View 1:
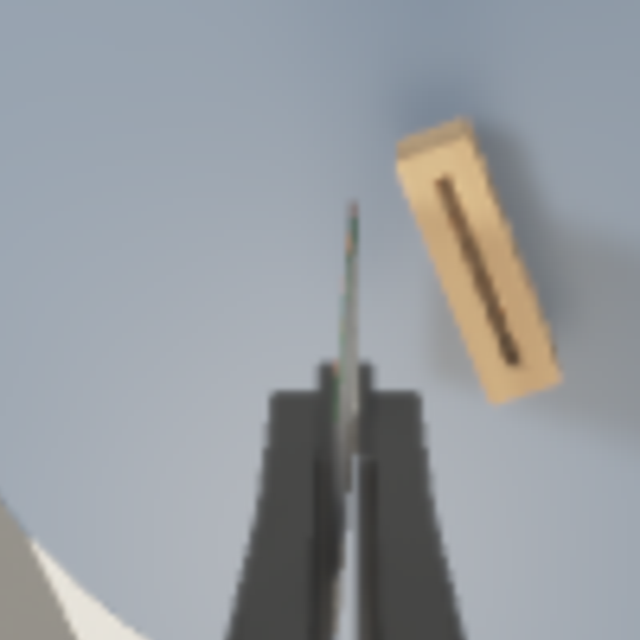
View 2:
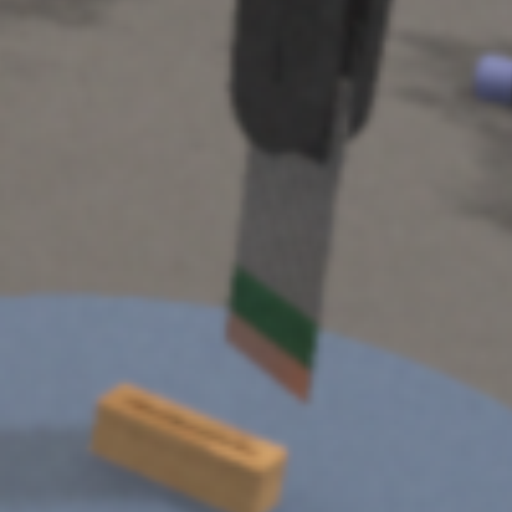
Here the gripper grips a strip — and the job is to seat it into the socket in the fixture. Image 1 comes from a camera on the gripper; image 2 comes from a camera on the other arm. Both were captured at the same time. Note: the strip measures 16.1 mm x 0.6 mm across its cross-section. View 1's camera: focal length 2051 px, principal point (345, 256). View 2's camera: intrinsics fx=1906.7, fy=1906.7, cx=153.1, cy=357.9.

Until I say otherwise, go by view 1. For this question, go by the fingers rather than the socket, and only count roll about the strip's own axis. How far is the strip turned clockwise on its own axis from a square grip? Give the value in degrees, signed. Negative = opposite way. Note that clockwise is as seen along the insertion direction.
+4

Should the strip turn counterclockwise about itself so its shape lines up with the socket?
yes

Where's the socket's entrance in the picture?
(479, 274)

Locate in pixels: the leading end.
(345, 300)

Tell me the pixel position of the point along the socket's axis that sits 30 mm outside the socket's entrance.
(486, 427)

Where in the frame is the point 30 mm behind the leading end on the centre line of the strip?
(345, 465)

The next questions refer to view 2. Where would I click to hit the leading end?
(265, 370)

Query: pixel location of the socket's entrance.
(191, 425)

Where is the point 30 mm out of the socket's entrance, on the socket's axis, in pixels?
(230, 172)

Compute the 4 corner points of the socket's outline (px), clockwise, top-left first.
(125, 400), (131, 397), (258, 451), (253, 455)

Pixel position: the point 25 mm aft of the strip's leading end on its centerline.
(292, 164)

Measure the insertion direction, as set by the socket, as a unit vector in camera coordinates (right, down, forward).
[-0.13, 0.89, 0.44]

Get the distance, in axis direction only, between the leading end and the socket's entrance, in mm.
4.5 mm

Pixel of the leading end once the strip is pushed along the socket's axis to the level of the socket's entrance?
(259, 405)

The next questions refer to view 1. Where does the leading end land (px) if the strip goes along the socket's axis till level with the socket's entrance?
(348, 280)
